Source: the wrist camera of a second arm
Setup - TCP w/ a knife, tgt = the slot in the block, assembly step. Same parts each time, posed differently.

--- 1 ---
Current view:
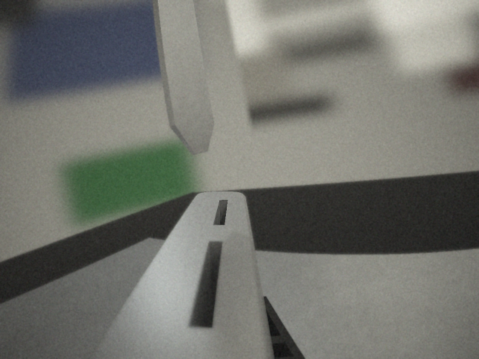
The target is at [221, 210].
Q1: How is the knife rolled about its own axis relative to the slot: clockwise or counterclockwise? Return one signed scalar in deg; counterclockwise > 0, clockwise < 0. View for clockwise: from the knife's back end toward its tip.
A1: -17
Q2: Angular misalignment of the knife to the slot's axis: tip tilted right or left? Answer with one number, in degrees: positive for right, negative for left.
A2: 10
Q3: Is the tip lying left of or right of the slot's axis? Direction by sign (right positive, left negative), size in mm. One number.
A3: -6
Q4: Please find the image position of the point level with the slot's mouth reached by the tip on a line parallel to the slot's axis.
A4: [202, 211]
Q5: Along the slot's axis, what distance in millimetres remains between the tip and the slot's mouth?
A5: 17 mm

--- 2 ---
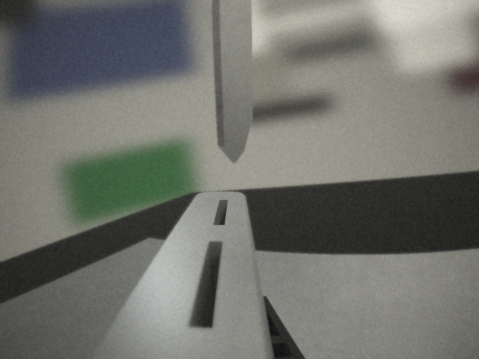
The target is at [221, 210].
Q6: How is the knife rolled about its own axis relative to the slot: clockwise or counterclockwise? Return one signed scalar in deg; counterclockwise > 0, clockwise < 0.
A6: -19
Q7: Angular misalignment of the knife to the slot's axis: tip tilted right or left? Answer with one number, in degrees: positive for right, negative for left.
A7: 2
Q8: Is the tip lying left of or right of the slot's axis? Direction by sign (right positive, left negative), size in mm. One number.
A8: 5
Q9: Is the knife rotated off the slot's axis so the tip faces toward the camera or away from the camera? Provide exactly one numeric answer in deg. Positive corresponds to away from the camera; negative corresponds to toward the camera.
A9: 21
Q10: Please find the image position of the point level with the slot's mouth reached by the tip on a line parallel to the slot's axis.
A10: [238, 210]
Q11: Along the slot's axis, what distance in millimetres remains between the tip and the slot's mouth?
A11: 15 mm

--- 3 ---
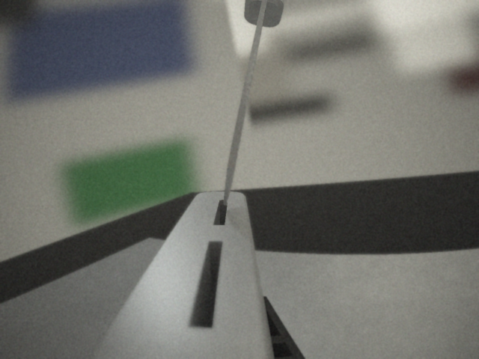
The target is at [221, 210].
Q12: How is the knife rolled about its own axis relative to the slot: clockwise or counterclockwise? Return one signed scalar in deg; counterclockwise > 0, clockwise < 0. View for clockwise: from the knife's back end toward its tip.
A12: 0
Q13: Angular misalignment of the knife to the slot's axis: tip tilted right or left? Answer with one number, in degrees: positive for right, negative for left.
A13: -12
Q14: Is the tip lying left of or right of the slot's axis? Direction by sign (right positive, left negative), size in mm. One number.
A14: 1
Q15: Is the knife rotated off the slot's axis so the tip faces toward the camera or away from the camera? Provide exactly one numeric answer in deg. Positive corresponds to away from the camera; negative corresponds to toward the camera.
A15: -18
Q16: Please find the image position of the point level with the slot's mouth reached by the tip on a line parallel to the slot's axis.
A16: [225, 213]
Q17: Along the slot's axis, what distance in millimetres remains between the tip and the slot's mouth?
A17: 3 mm

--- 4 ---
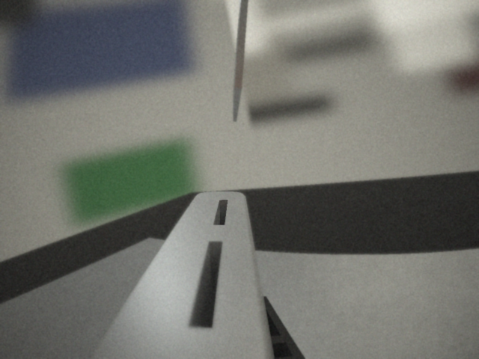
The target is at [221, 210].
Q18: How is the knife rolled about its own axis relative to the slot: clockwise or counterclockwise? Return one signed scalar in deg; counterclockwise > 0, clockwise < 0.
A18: 2
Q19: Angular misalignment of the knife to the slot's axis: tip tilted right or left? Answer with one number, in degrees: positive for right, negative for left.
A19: -4
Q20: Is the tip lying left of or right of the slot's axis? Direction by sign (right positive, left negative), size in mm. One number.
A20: 4
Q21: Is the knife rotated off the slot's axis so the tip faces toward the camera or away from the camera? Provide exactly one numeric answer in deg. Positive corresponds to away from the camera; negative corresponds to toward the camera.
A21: 8
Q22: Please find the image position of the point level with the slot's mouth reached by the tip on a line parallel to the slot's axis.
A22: [235, 212]
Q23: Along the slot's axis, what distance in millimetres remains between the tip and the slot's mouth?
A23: 25 mm

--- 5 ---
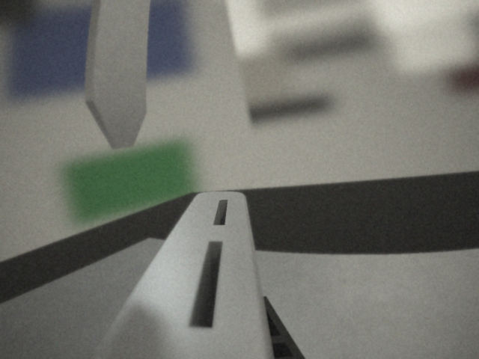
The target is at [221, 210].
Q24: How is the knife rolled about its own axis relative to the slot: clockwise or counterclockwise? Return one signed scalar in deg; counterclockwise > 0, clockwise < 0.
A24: 0
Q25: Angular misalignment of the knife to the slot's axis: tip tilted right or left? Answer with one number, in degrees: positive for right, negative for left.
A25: 2
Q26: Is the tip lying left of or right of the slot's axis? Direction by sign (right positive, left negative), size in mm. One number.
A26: -23
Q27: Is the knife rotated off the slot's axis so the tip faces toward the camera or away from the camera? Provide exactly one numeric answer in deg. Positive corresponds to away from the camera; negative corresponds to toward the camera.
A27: 0
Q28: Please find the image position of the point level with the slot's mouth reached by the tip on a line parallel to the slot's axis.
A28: [131, 239]
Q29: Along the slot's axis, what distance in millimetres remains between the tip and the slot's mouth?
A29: 19 mm

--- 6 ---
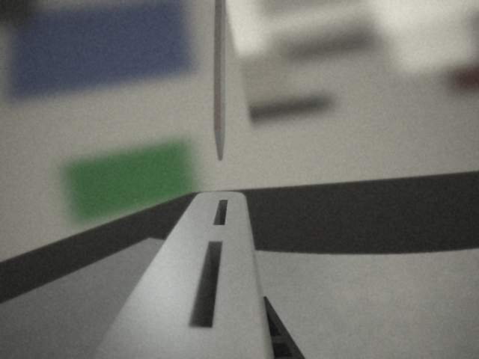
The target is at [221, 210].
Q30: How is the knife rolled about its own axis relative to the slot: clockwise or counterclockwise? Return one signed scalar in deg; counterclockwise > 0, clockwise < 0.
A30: 0
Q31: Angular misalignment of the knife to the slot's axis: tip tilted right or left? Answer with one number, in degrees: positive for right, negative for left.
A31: 0
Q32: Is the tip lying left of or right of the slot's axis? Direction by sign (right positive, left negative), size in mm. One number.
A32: 0
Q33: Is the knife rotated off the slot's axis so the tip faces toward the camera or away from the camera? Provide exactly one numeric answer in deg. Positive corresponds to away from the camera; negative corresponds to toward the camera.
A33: 0
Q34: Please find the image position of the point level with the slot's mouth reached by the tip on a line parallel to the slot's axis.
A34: [221, 210]
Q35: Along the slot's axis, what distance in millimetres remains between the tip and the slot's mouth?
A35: 15 mm
